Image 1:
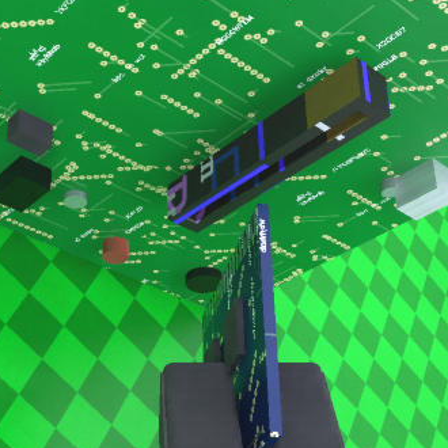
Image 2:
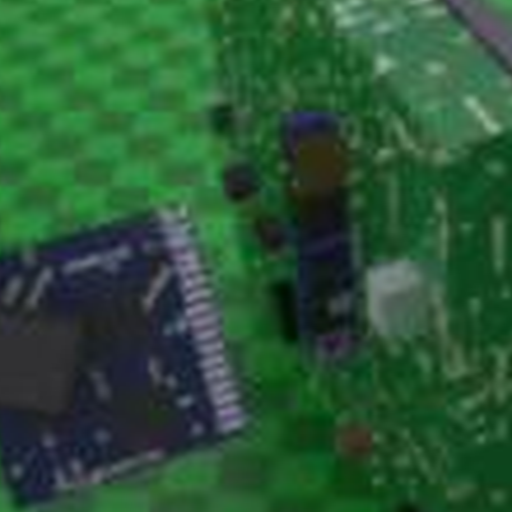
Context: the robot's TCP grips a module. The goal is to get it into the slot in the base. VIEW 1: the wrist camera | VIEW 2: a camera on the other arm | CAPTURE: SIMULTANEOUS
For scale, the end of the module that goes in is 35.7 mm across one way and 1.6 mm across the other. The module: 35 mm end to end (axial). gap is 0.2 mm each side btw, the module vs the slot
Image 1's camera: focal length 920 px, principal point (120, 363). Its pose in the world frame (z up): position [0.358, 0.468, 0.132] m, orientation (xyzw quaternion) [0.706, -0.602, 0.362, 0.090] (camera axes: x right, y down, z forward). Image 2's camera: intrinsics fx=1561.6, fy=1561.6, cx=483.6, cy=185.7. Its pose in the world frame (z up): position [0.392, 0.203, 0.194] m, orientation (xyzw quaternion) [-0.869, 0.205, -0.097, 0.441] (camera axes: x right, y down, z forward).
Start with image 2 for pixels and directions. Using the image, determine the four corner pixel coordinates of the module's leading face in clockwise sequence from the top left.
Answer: (184, 200), (186, 200), (250, 432), (247, 430)
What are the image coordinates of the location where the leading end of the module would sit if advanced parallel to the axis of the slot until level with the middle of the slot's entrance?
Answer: (301, 291)
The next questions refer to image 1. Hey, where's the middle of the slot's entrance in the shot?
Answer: (269, 172)
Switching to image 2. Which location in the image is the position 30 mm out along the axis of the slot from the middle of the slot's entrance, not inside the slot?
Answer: (94, 307)
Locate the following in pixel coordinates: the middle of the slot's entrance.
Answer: (296, 245)
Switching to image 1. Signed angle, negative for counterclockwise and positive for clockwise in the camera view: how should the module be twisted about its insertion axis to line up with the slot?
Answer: 30°
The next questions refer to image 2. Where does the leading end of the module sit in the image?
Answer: (217, 317)
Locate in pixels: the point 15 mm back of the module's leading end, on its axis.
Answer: (117, 348)
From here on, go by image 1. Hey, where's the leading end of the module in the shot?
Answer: (231, 265)
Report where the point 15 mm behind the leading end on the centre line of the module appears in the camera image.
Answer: (235, 352)
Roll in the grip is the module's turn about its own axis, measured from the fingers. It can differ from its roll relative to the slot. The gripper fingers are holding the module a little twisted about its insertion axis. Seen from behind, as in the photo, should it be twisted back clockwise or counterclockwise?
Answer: Counterclockwise
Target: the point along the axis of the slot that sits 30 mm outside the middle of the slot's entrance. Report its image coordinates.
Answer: (280, 345)
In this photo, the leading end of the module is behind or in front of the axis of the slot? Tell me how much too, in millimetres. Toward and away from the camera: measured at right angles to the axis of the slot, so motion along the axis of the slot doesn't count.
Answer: behind, 6 mm
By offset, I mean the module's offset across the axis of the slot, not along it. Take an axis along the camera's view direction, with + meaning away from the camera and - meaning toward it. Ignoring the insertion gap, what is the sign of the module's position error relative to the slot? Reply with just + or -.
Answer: +
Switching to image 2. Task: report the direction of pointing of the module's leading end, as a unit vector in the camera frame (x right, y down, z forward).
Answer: [0.90, -0.27, 0.35]
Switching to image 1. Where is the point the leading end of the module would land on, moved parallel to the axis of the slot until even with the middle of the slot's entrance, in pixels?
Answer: (228, 196)
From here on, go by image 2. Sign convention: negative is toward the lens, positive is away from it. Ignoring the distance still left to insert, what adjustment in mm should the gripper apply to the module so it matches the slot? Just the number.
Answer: -6
